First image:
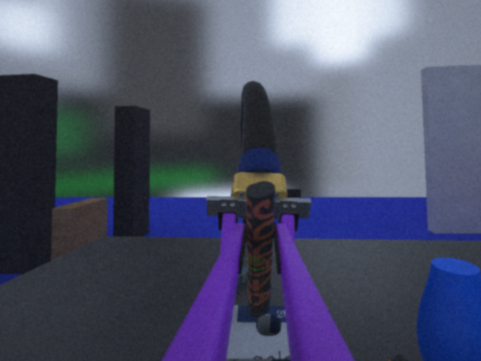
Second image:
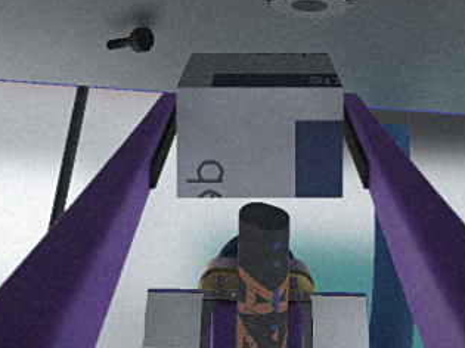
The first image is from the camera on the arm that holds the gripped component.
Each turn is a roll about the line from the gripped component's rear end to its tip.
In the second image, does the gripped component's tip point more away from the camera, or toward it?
toward
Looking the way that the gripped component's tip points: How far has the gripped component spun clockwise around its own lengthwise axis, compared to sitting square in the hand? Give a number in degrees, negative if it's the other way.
-26
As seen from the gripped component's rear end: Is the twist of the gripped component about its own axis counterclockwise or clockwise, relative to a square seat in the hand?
counterclockwise
